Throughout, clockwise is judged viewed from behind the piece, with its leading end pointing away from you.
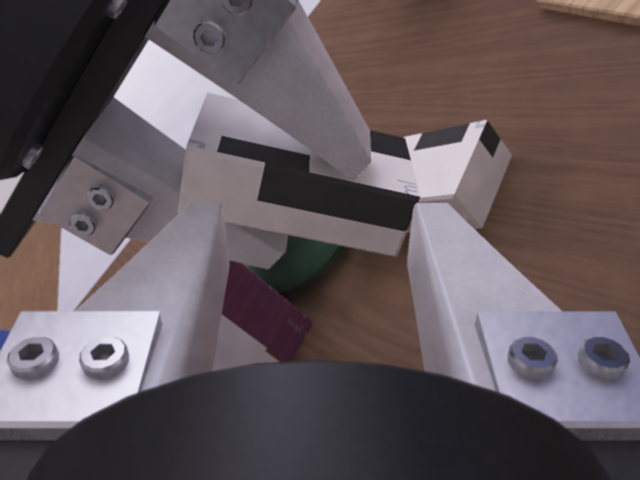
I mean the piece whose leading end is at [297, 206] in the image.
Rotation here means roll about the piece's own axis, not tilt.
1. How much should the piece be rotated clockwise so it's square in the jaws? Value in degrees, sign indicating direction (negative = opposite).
-24
